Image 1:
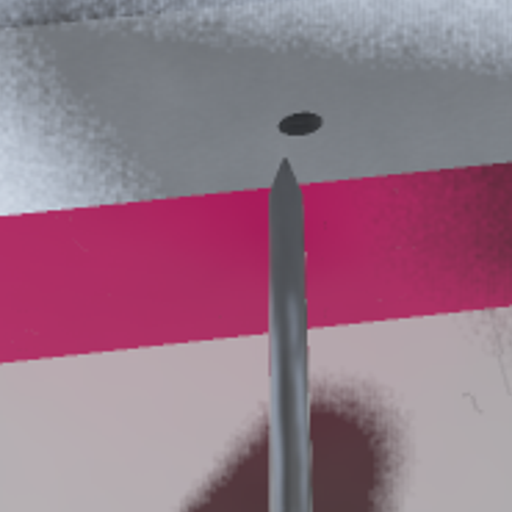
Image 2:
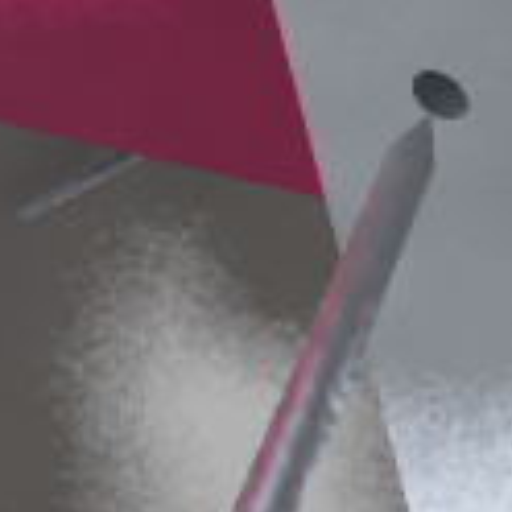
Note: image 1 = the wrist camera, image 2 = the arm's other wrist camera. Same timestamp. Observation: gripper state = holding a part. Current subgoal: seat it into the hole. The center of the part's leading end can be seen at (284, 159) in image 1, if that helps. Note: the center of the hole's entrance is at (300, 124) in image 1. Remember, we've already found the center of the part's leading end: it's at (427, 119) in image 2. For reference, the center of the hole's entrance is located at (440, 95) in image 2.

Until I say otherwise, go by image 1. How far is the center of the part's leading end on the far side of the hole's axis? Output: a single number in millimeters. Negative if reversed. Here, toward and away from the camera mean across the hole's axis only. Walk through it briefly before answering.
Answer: Image 1: tip at (284, 159), hole at (300, 124)
Image 2: tip at (427, 119), hole at (440, 95)
Let g be the gap along the axis, d the offset away from image 1's camera, and s the offset to the right in image 1
s ≈ -1.6 mm
In image 1 it looks 2.5 mm out along the axis: 0.87 g + 0.5 d = 2.5
In image 2 it looks 0.2 mm across the axis (right is positive): -0.75 d + 0.66 s = 0.2
Solving: g = 3.8 mm, d = -1.7 mm
So: -1.7

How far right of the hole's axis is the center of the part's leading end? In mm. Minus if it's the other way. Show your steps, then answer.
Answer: Tip at (284, 159), hole at (300, 124)
Gap along the axis ≈ 3.9 mm
Pushed straight in, it lands at (278, 116)
Its miss has a component of 20.3 px left
Scale that way ≈ 12.51 px/mm
Offset = 20.3 / 12.51 = 1.6 mm
So: -1.6

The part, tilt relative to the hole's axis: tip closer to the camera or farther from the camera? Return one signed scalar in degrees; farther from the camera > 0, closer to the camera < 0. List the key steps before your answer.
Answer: If it were straight, the part would be seen about 61° from end-on
It's seen about 46° from end-on
Its tail end leans 61 - 46 = 15° closer to the camera, so its tip points farther from the camera
So: 15
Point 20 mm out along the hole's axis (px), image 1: (333, 355)
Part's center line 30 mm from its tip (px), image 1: (291, 491)
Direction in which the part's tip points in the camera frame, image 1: [-0.02, -0.78, 0.62]
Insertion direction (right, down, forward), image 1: [-0.12, -0.91, 0.38]
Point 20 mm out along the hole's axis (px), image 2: (262, 326)
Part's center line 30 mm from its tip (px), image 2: (274, 488)
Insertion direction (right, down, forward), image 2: [0.56, -0.61, 0.56]
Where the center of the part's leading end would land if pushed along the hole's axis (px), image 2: (460, 76)
